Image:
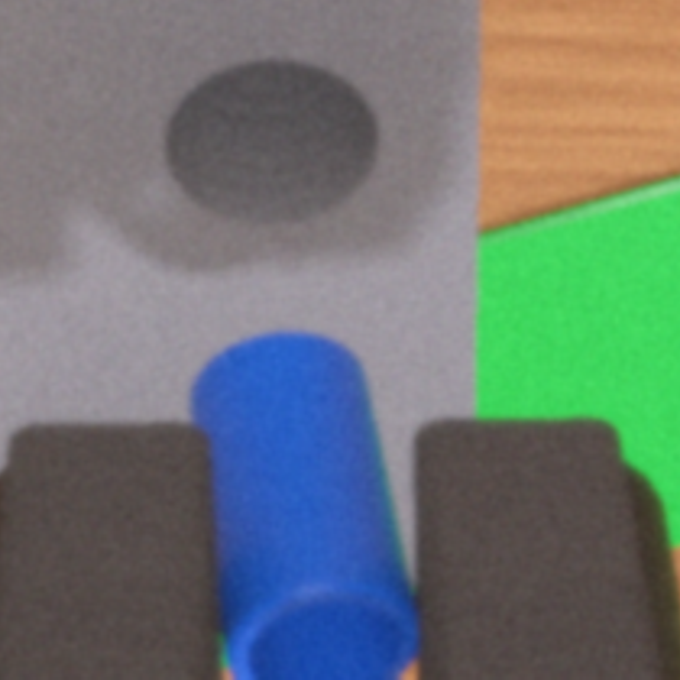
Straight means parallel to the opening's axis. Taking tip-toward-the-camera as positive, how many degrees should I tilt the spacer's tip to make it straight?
-4 degrees

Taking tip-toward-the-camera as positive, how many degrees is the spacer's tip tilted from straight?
4 degrees

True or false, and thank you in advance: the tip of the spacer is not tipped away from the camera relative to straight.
True

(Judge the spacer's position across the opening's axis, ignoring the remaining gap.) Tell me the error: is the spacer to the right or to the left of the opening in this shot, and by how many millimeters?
To the left, 0.9 millimeters

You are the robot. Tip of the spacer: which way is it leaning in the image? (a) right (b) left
b

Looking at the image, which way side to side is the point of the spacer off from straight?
Left

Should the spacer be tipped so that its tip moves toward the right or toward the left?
Its tip should move toward the right.

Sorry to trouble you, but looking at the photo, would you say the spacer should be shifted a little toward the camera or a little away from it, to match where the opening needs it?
toward

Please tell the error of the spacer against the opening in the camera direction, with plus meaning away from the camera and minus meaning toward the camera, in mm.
+7.6 mm
